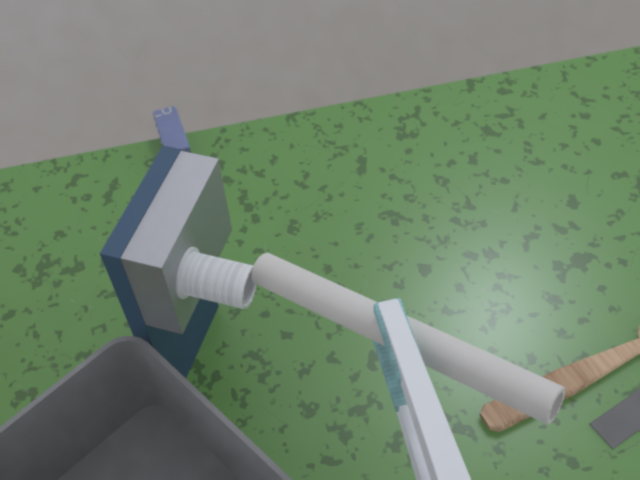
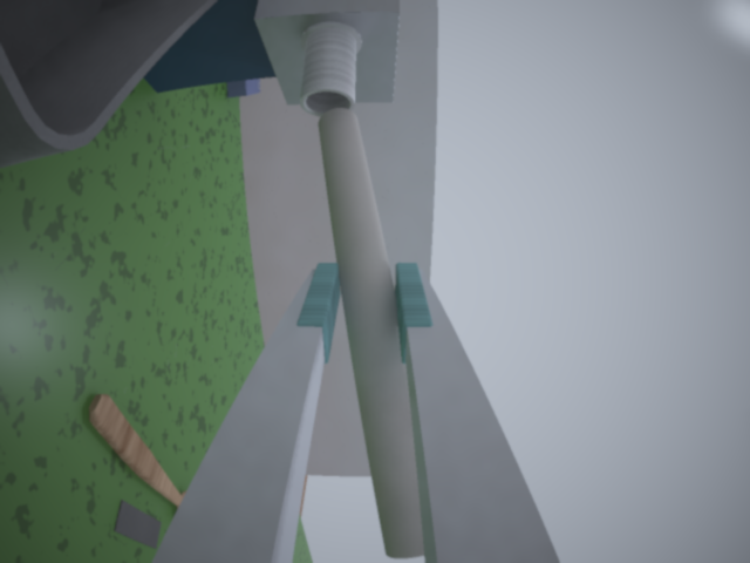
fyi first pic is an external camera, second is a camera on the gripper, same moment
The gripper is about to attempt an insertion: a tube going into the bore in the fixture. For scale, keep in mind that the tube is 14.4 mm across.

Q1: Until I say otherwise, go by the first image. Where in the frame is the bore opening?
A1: (250, 287)

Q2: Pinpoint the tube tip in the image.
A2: (262, 268)

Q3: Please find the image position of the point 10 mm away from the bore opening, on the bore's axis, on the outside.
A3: (272, 292)

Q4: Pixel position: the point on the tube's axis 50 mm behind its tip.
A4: (356, 312)

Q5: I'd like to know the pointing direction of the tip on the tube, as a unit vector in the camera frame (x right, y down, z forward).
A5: [-0.79, -0.34, 0.51]

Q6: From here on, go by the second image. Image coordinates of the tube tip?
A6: (337, 122)

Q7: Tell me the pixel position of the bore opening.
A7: (327, 104)

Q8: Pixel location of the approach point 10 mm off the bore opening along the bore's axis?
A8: (325, 128)

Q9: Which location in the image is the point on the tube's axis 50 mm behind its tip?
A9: (358, 237)

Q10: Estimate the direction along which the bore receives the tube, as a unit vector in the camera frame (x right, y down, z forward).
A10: [0.00, -0.99, 0.11]

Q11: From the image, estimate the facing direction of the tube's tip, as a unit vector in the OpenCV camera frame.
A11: [-0.17, -0.89, 0.42]

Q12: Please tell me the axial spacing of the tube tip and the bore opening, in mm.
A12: 2.7 mm

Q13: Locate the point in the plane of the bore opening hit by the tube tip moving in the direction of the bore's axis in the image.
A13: (338, 116)

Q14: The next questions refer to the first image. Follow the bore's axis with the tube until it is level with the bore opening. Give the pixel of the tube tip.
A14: (256, 267)

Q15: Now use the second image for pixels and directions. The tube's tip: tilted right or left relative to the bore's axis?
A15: Left

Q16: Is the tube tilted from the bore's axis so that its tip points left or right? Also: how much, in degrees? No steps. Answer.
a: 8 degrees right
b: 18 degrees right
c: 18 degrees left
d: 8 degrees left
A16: d

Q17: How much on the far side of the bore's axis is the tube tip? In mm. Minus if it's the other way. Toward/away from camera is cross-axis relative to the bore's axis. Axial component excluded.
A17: 8.6

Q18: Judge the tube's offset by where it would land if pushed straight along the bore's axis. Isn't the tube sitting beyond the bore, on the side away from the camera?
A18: Yes

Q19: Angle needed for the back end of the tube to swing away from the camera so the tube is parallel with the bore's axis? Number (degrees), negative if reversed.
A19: 20

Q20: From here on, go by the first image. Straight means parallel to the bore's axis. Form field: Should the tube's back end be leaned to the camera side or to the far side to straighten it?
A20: The back end should be leaned 19° to the far side.

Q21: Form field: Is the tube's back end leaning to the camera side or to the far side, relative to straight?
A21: The back end leans 19° to the camera side.

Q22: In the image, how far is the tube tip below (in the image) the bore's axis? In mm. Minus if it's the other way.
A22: -9.2
